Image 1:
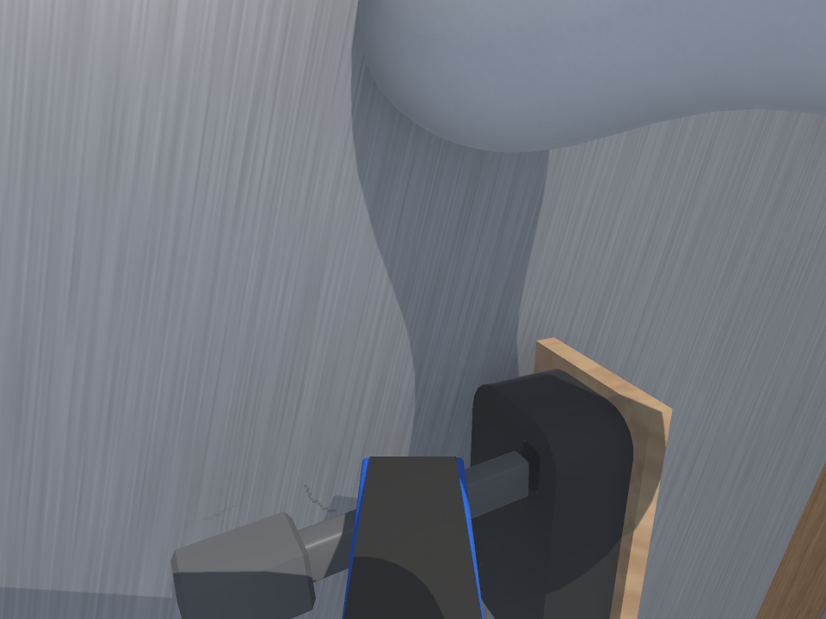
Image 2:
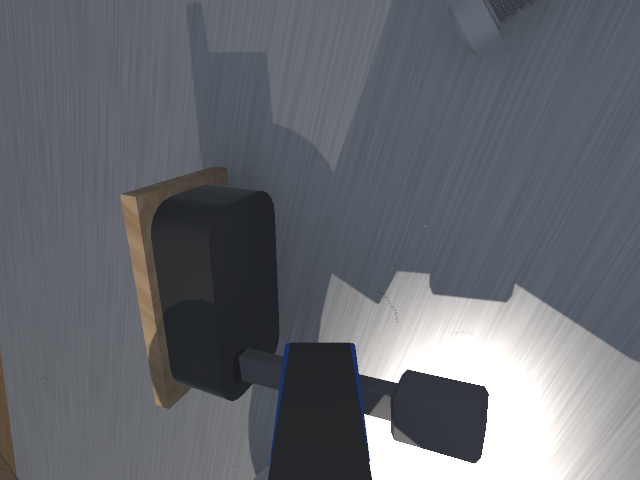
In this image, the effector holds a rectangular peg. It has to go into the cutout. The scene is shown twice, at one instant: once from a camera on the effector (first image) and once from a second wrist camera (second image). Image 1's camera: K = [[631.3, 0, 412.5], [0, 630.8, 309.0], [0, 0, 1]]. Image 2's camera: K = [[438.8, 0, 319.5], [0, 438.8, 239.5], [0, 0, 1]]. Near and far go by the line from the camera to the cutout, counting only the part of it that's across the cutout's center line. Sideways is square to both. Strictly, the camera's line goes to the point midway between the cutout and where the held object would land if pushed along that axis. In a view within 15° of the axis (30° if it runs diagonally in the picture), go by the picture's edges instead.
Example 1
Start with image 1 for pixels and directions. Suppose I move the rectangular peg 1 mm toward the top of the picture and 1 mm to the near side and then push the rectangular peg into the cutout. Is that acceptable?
No. Tilt the rectangular peg's rear end 4° toward the top of the picture, pivoting on its leading end. Then make that move, and slide it straight in.
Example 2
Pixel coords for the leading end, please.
(522, 472)
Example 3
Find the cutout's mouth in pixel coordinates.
(529, 466)
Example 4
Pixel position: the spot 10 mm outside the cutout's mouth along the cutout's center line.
(483, 480)
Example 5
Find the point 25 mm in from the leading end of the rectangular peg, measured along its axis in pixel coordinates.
(403, 518)
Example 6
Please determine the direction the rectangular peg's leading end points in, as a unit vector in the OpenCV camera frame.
[0.90, -0.22, 0.38]
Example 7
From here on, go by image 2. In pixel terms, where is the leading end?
(244, 364)
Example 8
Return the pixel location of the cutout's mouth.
(240, 365)
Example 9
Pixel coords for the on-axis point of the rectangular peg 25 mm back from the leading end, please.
(326, 384)
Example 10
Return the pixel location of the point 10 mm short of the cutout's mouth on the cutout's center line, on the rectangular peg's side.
(271, 375)
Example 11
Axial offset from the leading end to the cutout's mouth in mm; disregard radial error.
1 mm
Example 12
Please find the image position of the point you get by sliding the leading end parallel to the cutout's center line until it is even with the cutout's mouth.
(240, 362)
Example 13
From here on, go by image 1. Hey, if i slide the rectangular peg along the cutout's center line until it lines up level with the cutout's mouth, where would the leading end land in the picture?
(529, 470)
